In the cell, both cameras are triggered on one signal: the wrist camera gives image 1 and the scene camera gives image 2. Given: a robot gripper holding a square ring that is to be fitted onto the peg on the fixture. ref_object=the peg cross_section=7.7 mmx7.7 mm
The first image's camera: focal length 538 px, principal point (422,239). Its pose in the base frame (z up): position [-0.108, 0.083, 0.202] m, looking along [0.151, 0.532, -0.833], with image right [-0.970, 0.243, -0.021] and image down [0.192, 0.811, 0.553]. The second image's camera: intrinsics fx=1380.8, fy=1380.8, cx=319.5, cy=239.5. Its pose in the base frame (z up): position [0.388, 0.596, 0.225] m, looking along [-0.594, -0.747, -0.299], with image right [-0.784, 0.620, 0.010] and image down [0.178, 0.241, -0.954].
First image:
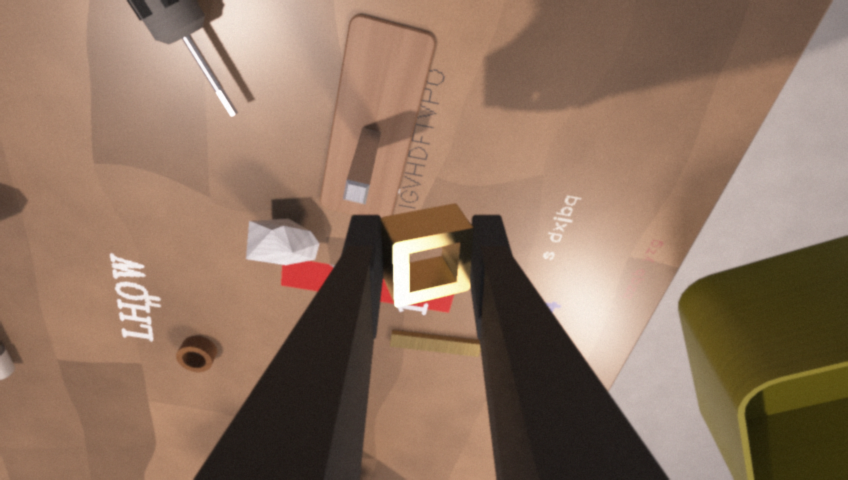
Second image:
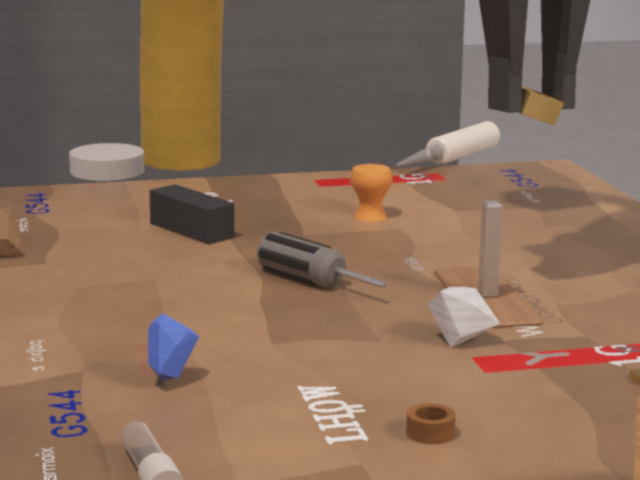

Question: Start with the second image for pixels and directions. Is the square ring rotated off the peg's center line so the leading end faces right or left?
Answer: left
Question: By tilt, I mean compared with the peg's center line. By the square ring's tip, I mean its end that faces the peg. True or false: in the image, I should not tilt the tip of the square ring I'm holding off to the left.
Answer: True
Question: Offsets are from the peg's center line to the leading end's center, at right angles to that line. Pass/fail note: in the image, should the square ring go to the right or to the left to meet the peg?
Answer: To the left
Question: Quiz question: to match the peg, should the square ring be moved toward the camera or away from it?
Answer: Toward it
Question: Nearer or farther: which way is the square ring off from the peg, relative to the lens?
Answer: Farther
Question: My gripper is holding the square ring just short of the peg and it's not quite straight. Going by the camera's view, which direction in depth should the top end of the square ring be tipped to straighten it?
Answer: Toward the camera
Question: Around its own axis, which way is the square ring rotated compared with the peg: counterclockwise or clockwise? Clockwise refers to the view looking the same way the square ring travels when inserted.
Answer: counterclockwise
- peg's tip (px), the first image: (355,193)
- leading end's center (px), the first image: (419,241)
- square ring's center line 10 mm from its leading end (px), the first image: (432,265)
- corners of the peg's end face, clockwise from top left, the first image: (348,184), (366,188), (362,203), (345,199)
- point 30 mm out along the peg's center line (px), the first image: (342,245)
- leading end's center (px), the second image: (527,114)
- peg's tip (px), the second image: (492,202)
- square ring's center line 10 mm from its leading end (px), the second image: (535,94)
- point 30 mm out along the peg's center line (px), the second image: (495,140)
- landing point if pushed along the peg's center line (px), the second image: (523,193)
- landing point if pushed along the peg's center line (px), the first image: (422,173)
